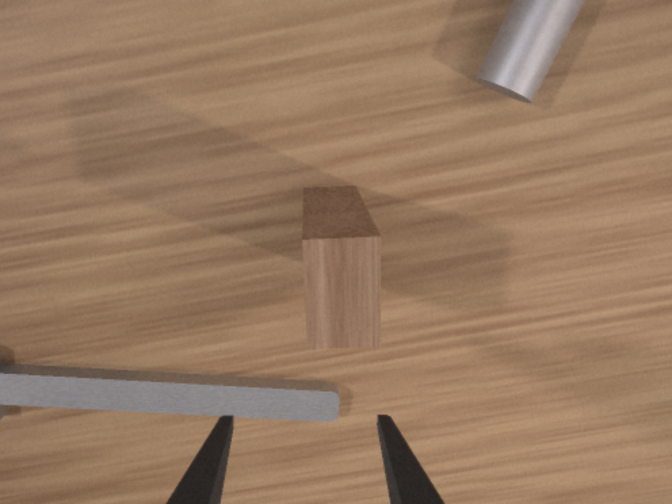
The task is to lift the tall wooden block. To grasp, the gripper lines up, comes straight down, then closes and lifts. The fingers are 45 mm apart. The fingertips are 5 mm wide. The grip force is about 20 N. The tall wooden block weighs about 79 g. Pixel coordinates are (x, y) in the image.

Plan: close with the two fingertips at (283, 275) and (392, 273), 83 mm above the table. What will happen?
It's held firmly, and lifts cleanly.
